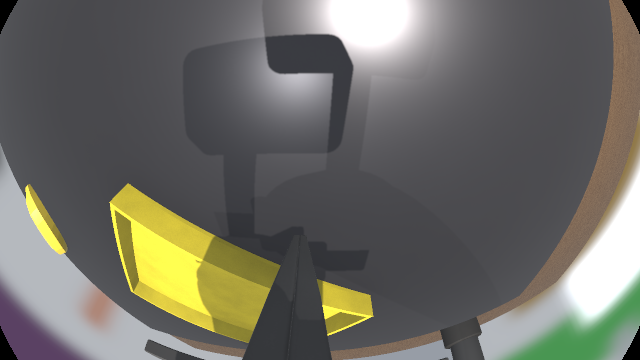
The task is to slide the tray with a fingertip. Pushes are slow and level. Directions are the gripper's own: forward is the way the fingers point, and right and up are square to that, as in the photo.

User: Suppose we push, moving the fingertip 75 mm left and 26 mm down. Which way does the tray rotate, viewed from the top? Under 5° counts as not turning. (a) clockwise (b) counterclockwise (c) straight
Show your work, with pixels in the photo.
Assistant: The push goes from (300, 239) to (198, 257).
In the photo, it goes mostly left.
The center of mass is at (224, 299).
The push's line passes above the center of mass.
Pushing left, above the center of mass, turns it counterclockwise.
Answer: b
